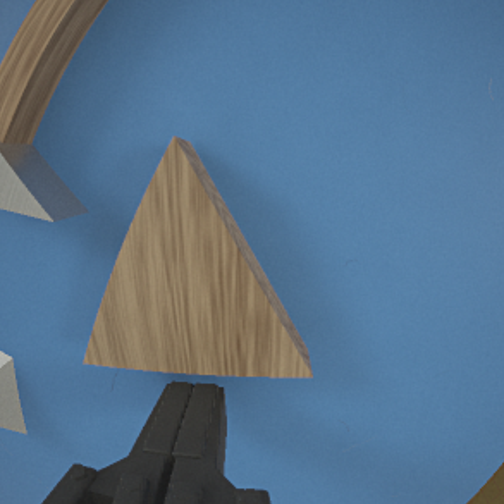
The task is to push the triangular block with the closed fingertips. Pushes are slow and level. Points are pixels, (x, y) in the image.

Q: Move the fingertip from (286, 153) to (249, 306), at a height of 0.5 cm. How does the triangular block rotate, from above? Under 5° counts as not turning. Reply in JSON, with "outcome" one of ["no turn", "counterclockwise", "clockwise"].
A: {"outcome": "clockwise"}
